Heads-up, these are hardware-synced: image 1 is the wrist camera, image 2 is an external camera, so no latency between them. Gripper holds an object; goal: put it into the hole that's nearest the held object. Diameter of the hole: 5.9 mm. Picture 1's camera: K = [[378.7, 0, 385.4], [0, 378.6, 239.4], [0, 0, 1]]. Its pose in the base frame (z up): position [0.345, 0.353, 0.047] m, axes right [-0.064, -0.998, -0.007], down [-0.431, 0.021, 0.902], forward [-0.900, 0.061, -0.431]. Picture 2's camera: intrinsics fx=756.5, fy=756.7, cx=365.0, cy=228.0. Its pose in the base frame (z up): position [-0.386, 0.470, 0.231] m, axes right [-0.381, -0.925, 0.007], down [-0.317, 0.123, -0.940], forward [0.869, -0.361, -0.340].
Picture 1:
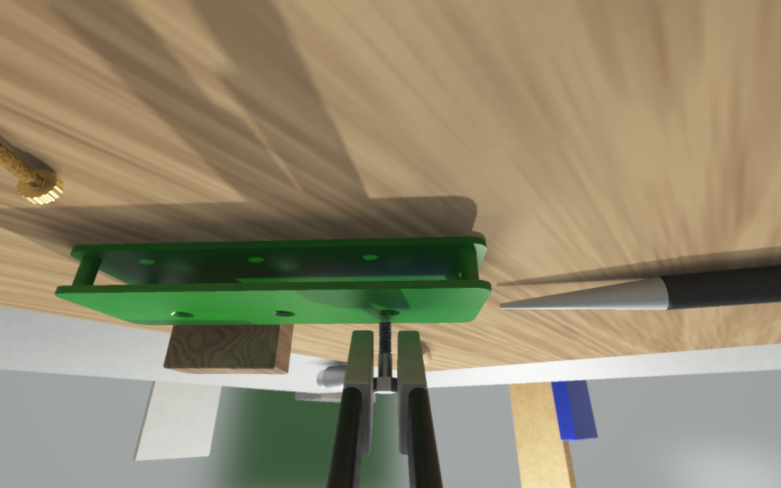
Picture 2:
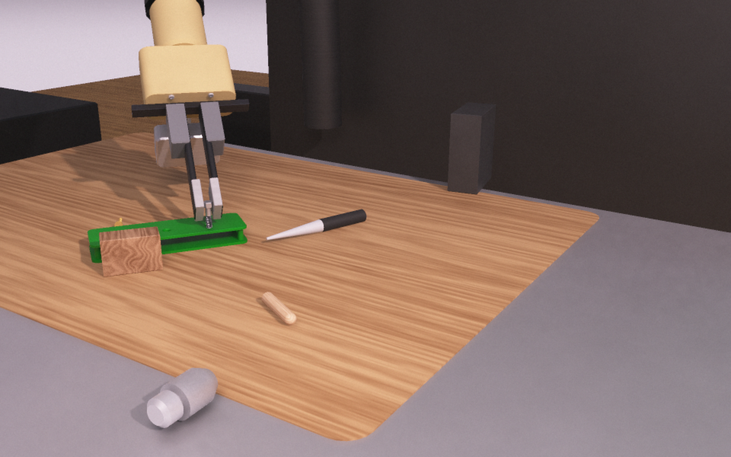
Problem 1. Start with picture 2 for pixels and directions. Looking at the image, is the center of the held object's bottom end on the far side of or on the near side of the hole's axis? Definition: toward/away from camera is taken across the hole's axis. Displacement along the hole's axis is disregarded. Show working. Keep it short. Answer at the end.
Picture 2: tip at [209, 227], hole at [208, 224]
Picture 1: tip at [385, 322], hole at [388, 312]
Let g be the gap along the axis, d the offset away from picture 2's camera, and s the offset to the right in picture 2
s ≈ 0.2 mm
In picture 2 it looks -2.1 mm out along the axis: 0.94 g + 0.33 d = -2.1
In picture 1 it looks 3.3 mm out along the axis: 0.97 g - 0.25 d + 0.03 s = 3.3
Solving: g = 1.0 mm, d = -9.2 mm
So: near side
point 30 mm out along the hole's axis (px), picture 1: [387, 413]
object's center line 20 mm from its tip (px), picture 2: [207, 204]
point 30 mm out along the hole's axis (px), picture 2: [206, 191]
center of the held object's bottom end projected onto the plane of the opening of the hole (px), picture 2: [209, 228]
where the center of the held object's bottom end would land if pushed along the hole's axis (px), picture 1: [385, 319]
